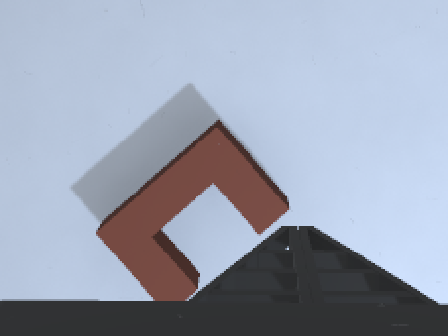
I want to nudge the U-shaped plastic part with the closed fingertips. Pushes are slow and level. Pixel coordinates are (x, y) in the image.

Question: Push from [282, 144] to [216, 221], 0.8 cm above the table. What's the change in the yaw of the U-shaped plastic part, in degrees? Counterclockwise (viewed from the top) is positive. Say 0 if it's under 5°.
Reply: -16
